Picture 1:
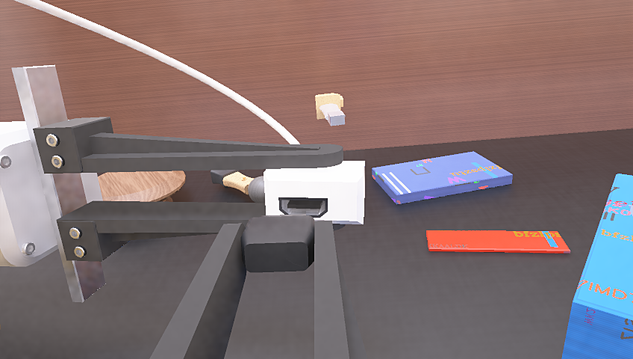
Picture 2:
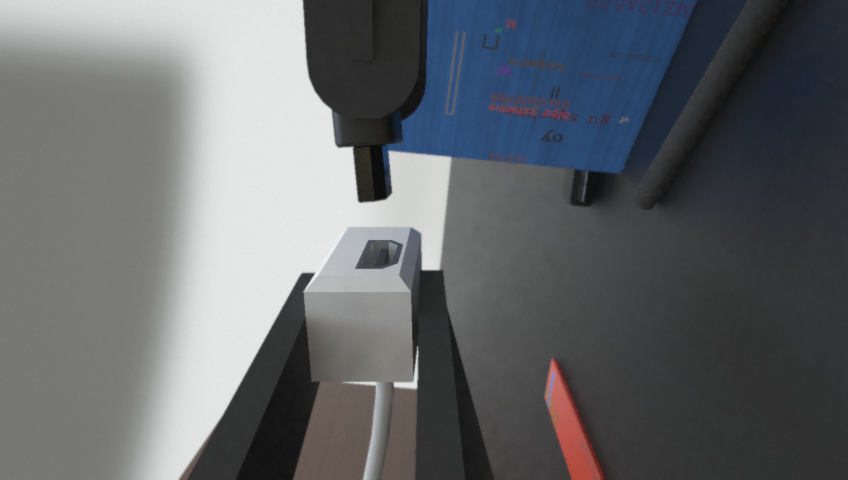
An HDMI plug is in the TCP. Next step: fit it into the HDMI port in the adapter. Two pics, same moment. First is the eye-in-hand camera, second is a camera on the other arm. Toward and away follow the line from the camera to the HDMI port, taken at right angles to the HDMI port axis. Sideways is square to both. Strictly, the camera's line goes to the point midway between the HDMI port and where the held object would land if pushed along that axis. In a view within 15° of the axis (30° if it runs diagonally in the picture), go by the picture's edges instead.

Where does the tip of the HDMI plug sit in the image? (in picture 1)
[284, 221]
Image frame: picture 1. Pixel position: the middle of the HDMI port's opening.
[303, 207]
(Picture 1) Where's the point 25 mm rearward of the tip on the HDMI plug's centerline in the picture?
[277, 253]
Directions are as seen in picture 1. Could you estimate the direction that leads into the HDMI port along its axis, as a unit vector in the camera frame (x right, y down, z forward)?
[0.13, -0.30, 0.95]
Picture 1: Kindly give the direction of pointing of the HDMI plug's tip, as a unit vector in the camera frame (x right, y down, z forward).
[0.00, -0.23, 0.97]
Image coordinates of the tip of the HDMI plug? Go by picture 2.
[377, 198]
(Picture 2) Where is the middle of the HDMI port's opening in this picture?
[381, 253]
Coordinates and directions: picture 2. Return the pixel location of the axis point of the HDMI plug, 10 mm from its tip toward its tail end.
[371, 139]
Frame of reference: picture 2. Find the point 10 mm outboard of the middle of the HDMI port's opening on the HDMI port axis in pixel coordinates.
[379, 200]
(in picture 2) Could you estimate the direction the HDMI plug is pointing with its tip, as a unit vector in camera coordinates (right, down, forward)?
[0.08, 0.98, 0.16]
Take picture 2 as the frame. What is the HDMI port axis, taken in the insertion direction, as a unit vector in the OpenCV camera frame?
[0.02, 0.96, 0.30]
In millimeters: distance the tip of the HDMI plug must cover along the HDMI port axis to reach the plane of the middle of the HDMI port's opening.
11.6 mm
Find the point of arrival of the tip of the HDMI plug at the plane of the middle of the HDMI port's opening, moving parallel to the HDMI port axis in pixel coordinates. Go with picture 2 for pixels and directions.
[379, 261]
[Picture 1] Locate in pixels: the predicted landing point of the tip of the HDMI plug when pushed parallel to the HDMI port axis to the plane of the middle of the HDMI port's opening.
[290, 207]
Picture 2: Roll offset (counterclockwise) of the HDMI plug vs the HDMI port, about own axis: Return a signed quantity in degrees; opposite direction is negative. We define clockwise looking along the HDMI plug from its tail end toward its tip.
1
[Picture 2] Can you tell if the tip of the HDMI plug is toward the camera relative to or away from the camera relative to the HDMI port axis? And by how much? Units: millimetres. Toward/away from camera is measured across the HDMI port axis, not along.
toward, 4.3 mm
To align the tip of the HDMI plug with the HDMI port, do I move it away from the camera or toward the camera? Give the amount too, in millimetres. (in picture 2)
away, 4.3 mm
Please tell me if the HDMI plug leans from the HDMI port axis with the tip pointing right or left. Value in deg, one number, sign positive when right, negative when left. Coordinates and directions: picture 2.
3
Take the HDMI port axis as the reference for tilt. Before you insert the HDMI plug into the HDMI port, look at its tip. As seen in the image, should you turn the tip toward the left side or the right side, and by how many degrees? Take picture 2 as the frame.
The left side, 3 degrees
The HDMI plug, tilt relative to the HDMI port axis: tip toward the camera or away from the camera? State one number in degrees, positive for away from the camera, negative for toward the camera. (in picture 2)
-8
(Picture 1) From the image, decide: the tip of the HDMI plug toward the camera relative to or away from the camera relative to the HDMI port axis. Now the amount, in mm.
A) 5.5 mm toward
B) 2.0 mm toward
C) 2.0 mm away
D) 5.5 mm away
C
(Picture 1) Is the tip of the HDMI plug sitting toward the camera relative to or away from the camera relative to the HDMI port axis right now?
away
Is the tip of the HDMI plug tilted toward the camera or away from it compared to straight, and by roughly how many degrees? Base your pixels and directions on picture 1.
Away from the camera, 7°
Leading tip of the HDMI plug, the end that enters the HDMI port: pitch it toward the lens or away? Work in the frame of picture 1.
Toward the lens
